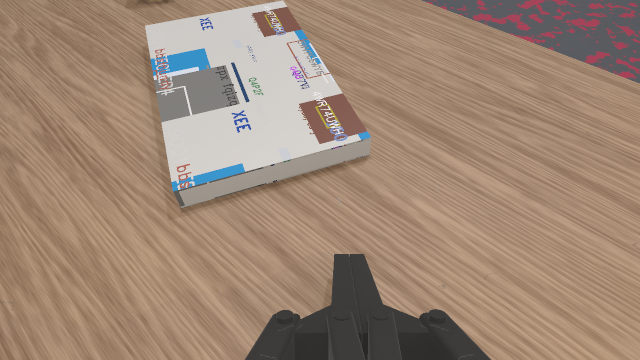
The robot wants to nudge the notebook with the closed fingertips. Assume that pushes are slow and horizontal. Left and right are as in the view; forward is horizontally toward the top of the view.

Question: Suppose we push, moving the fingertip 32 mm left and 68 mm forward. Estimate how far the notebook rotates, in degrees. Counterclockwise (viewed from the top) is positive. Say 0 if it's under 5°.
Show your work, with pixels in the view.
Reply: The push goes from (349, 266) to (276, 140).
In the view, it goes mostly up.
The center of mass is at (242, 82).
The push's line passes through the center of mass.
Pushing up, through the center of mass, slides it with almost no turn.
Answer: 0
